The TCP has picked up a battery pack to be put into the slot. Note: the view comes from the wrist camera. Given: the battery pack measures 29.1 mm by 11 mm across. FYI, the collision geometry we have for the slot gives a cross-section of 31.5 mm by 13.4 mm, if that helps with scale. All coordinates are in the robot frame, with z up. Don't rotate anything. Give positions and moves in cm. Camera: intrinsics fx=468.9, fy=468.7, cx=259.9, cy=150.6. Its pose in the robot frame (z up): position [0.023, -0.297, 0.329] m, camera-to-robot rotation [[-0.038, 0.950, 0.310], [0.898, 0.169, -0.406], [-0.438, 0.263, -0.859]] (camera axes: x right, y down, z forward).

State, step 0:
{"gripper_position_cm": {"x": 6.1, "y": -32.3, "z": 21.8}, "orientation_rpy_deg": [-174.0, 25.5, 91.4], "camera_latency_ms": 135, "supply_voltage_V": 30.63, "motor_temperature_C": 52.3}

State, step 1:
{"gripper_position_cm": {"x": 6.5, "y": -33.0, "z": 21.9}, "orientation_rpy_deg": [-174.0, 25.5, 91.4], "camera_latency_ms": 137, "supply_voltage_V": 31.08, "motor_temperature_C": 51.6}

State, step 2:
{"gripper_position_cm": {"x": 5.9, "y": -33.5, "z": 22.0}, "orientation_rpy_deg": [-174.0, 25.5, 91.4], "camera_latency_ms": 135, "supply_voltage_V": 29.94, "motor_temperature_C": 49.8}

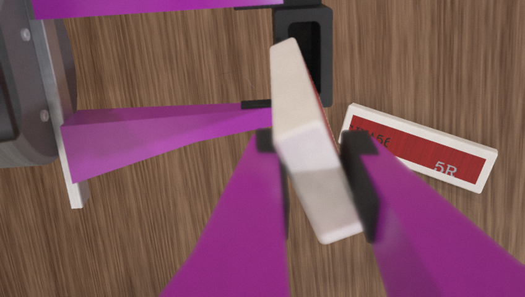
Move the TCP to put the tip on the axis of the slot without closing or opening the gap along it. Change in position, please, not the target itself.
{"x": -0.5, "y": 0.4, "z": -0.2}
